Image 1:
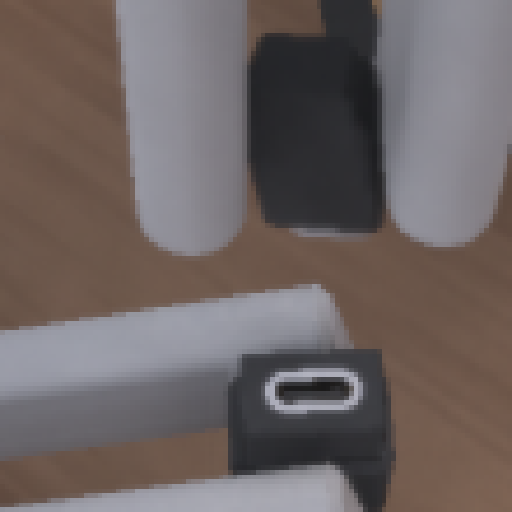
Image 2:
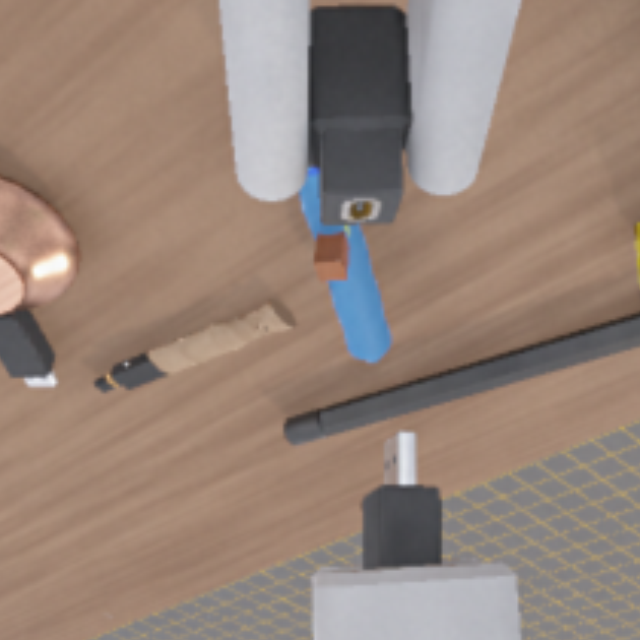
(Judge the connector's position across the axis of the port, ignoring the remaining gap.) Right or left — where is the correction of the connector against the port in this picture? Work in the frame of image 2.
Left
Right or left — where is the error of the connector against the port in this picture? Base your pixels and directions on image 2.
Right
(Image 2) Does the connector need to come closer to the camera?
Yes.
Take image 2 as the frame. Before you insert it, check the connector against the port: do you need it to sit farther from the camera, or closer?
Closer
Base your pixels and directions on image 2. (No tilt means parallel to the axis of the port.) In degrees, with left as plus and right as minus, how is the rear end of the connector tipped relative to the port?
+2°
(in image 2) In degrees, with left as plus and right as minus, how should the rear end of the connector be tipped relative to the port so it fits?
-2°
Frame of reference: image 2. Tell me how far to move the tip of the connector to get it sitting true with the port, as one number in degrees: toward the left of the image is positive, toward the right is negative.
2°
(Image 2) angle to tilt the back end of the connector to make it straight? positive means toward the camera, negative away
-8°
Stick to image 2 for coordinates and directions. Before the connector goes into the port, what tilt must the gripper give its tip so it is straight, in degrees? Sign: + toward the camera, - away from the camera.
+8°
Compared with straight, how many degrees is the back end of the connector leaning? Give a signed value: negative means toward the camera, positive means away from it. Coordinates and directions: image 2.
-8°
